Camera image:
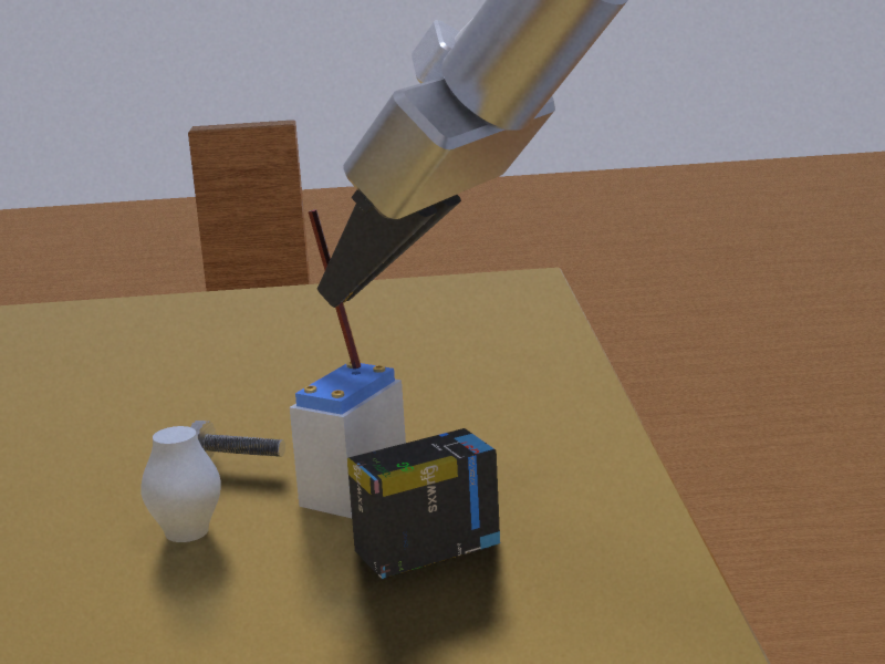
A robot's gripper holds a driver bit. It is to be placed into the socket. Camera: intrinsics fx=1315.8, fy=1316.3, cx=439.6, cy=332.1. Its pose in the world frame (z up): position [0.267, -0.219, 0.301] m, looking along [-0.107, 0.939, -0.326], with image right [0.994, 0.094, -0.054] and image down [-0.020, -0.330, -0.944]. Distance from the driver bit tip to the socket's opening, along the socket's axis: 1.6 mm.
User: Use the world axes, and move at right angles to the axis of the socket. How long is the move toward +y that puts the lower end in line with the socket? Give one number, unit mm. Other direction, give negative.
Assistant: -3.5

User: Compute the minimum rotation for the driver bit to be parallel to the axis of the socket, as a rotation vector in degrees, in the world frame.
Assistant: [7, 13, 0]

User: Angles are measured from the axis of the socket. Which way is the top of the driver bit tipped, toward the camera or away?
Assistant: away

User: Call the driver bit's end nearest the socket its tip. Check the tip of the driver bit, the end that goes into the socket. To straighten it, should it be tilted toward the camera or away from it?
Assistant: Away from it

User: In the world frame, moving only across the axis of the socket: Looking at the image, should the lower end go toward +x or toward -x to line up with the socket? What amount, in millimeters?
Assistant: 0.2 mm -x

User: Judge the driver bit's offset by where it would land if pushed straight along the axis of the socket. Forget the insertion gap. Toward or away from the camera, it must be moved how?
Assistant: Toward the camera

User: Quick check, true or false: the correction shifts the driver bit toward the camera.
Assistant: True

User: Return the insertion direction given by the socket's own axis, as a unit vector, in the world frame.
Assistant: [0.00, 0.00, -1.00]

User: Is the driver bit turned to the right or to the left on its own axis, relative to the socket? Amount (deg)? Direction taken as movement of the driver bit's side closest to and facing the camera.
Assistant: Unclear from this view: somewhere between 40 deg left and 13 deg right. I'd look again from closer, or from another side.

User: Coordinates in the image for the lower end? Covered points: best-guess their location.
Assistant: (357, 367)

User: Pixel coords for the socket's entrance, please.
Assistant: (356, 373)

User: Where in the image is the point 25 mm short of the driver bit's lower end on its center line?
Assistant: (344, 322)
